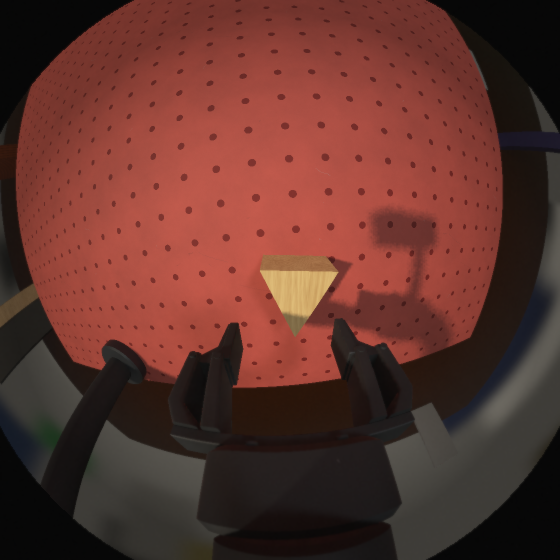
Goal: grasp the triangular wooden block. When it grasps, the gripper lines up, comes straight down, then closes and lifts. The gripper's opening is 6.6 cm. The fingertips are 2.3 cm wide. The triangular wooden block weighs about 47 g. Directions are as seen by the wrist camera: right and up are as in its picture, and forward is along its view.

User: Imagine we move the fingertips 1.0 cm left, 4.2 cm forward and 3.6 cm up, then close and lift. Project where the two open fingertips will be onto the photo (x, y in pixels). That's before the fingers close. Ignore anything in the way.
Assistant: (238, 284) and (311, 282)

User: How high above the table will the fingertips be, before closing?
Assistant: 1.5 cm

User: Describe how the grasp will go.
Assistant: A finger hits the triangular wooden block on the way in.

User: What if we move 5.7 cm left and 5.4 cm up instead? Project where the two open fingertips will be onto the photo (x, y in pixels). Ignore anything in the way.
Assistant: (170, 262) and (253, 257)

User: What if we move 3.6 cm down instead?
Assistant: (243, 380) and (329, 376)
